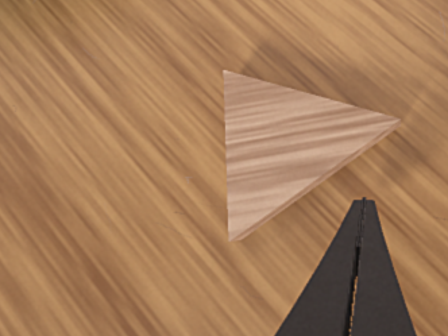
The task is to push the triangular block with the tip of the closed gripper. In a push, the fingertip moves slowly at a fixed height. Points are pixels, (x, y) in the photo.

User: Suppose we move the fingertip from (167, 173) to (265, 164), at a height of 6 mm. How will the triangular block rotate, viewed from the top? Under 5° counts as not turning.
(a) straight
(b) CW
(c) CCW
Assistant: c

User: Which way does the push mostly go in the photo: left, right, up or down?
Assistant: right
